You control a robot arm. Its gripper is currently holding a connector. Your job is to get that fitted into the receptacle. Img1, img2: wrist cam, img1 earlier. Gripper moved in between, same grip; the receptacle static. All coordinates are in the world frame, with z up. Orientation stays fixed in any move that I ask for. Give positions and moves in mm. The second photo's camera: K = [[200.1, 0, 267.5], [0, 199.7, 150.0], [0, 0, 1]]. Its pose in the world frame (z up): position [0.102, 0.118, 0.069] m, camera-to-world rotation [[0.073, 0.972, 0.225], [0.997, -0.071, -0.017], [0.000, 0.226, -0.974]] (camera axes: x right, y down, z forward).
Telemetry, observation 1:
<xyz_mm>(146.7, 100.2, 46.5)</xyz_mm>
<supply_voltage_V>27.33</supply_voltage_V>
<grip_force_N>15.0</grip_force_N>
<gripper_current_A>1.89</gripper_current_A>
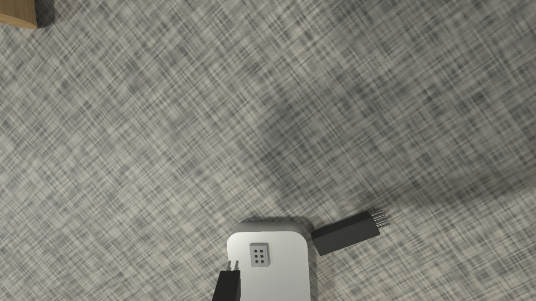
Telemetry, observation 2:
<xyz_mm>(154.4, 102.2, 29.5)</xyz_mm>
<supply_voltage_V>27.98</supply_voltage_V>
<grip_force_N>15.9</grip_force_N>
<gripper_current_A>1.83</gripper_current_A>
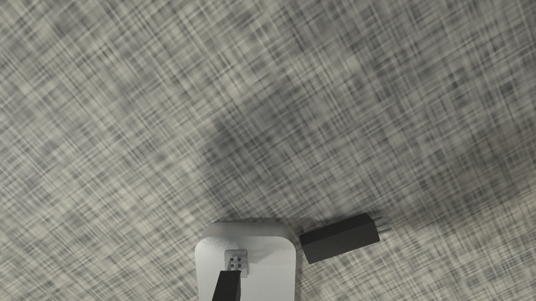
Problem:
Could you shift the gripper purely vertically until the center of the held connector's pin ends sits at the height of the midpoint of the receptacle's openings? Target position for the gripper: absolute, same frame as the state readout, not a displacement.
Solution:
(154.4, 102.2, 27.6)
